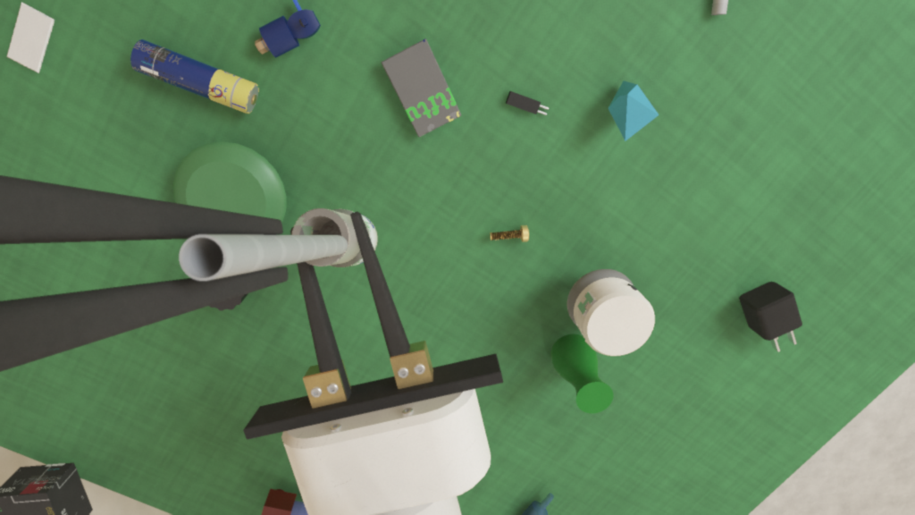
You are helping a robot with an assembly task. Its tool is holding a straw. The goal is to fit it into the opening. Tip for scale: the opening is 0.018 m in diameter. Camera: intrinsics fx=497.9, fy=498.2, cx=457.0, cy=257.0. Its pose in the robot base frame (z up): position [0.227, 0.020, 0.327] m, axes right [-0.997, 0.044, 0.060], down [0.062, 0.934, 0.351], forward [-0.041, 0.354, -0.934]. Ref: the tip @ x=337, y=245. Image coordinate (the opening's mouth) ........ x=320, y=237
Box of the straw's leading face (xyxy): [328, 235, 347, 254]
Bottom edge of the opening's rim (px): x=320, y=258
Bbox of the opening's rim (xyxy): [299, 216, 341, 258]
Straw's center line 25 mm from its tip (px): x=324, y=246
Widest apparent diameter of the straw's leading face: 19 px
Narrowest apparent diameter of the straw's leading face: 19 px
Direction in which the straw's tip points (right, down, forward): [-0.05, -0.04, 1.00]
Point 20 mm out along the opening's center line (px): x=306, y=236

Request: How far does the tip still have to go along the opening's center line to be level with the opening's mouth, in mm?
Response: Unclear when looking along the axis: roughly 0 to 14 mm. A side view would settle it.
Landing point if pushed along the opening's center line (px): x=339, y=245

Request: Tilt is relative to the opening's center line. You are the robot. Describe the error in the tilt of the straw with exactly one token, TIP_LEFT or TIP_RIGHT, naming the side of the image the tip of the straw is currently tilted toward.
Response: TIP_LEFT

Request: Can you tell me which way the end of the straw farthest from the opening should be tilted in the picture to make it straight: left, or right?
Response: Left

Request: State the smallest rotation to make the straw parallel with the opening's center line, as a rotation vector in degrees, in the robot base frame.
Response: [1, 2, 1]

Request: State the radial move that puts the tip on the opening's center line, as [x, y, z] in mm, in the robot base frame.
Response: [7.8, -3.4, -1.5]

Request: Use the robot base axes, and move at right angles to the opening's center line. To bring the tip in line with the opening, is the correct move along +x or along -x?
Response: +x

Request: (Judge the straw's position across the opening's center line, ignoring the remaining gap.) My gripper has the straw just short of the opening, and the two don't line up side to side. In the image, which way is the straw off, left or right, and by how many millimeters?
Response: Right, 8.0 mm

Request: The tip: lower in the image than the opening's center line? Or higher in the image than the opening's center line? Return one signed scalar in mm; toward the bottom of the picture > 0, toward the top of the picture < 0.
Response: +3.2

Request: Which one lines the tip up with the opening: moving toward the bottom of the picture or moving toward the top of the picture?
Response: Up

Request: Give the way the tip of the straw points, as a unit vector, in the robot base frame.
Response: [0.00, 0.31, -0.95]

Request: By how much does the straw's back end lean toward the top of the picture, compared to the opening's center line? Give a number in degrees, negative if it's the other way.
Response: -1

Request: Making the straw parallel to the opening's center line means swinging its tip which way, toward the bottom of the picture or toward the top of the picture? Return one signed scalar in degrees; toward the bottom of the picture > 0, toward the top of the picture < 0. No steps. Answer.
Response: +1
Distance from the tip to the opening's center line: 8.6 mm
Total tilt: 2°
